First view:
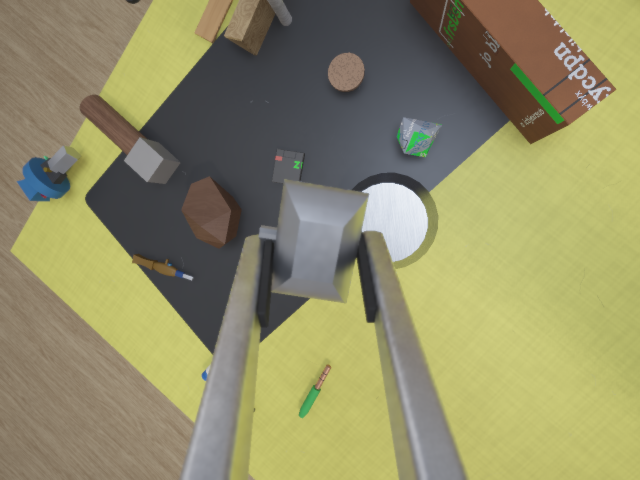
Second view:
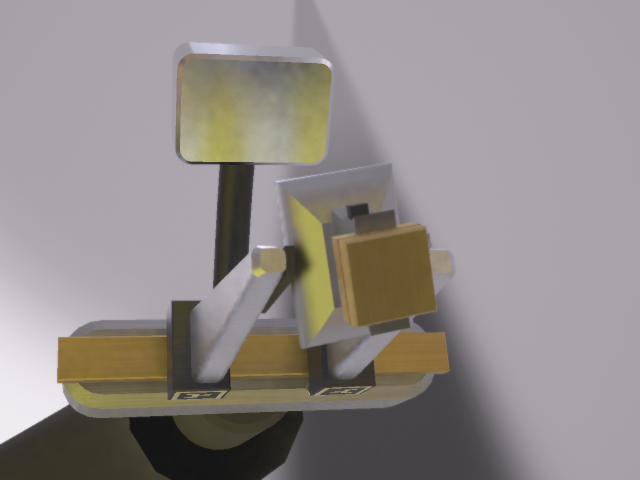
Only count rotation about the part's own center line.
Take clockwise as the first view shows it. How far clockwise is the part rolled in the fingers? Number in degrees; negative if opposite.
11
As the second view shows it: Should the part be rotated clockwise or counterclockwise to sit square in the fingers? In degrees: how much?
clockwise, 11°
